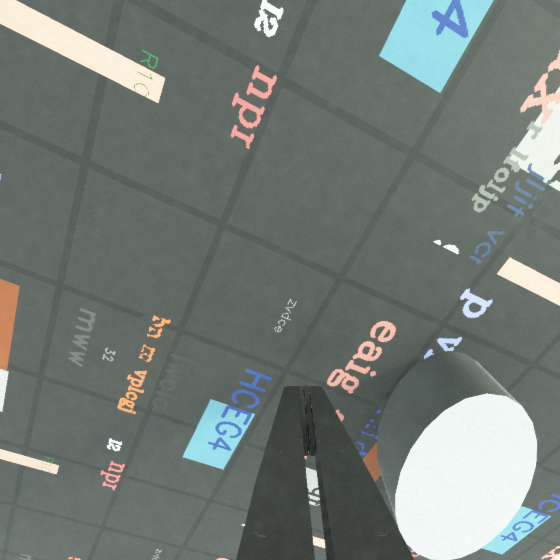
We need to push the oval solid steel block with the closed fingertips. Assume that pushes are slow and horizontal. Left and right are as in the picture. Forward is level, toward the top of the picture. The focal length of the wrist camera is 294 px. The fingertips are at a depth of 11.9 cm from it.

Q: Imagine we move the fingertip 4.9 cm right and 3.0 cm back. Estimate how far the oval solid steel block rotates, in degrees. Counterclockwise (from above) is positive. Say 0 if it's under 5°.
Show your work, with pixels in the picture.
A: The push goes from (302, 390) to (410, 442).
In the picture, it goes mostly right.
The center of mass is at (446, 461). Projected to the push's height, it's at (443, 456).
The push's line passes through the center of mass.
Pushing right, through the center of mass, slides it with almost no turn.
Answer: 0

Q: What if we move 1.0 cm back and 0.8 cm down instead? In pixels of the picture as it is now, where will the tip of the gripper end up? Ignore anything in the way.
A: (300, 394)
